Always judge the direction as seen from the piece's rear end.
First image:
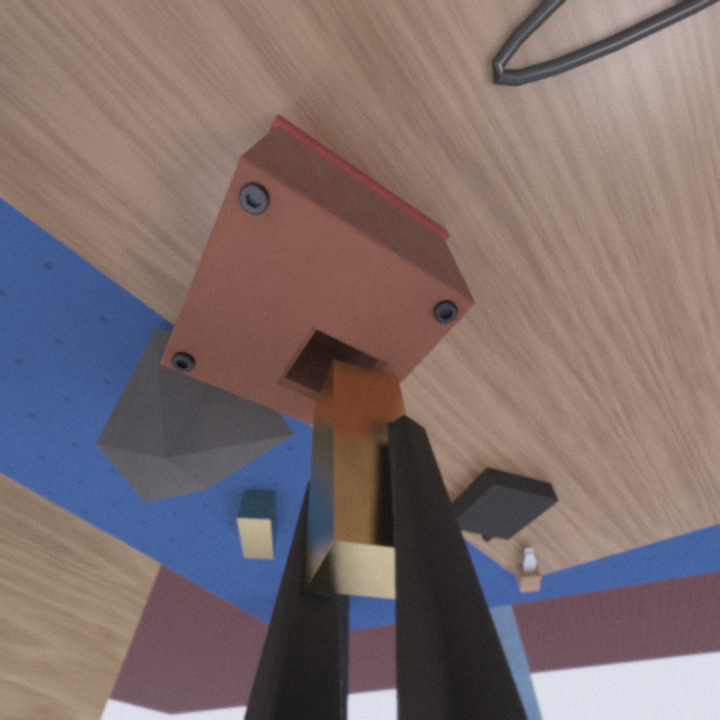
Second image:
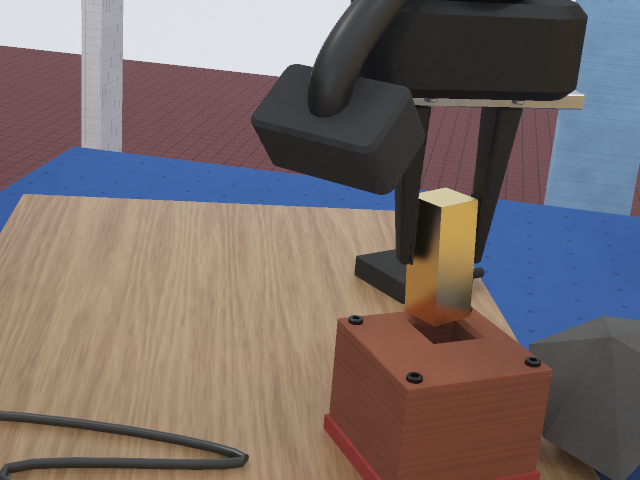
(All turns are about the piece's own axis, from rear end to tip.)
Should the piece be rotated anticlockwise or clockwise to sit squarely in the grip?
Clockwise
